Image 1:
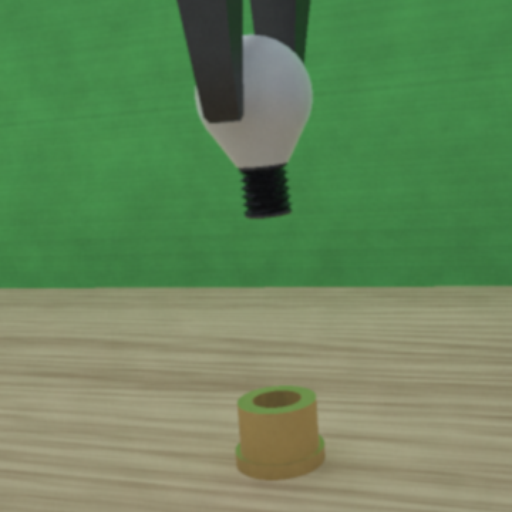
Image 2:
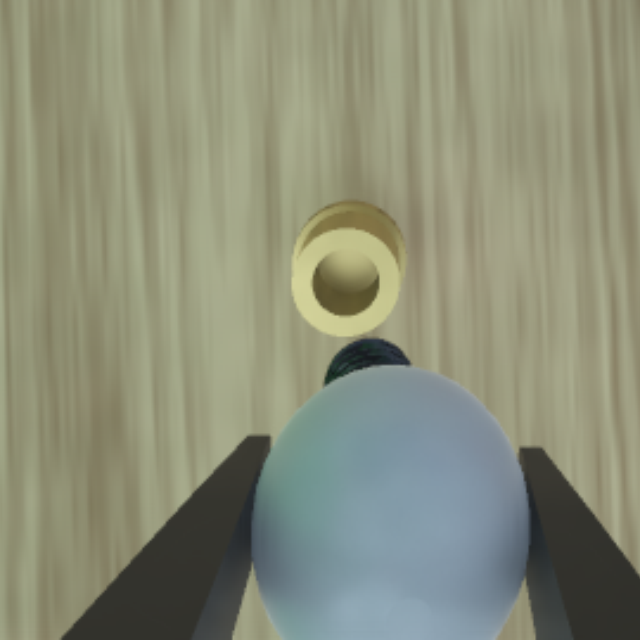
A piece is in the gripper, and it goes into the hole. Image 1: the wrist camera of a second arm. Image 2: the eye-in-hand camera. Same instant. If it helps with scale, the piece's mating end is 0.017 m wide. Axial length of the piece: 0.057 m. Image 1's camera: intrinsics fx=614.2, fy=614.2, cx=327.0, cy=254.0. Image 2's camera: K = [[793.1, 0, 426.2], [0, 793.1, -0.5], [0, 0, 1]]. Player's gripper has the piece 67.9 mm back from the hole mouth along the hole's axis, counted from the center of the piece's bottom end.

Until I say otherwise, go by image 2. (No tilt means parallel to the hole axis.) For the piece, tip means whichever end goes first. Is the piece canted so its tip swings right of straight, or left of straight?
Left
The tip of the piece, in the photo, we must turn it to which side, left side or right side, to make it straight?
right
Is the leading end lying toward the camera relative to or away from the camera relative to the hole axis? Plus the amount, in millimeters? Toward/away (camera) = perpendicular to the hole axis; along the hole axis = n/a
6.3 mm toward
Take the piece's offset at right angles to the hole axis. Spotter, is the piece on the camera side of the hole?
Yes
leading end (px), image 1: (268,214)
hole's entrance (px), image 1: (276,398)
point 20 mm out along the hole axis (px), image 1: (273,345)
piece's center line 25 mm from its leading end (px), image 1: (259,139)
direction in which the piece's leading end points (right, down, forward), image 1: [0.10, 0.97, 0.22]
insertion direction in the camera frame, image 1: [0.06, 0.99, 0.12]
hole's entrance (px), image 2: (345,282)
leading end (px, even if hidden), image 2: (368,381)
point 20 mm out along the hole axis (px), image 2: (340,311)
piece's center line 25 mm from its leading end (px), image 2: (381,458)
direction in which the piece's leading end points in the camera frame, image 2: [-0.15, 0.00, 0.99]
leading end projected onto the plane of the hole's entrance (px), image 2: (376,262)
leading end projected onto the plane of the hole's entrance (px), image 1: (281,408)
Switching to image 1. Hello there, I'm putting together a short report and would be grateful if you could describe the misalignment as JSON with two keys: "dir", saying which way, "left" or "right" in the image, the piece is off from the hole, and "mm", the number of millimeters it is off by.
{"dir": "right", "mm": 1.5}
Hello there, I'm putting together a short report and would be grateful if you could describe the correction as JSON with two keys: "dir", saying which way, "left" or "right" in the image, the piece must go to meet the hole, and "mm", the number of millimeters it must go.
{"dir": "left", "mm": 1.5}
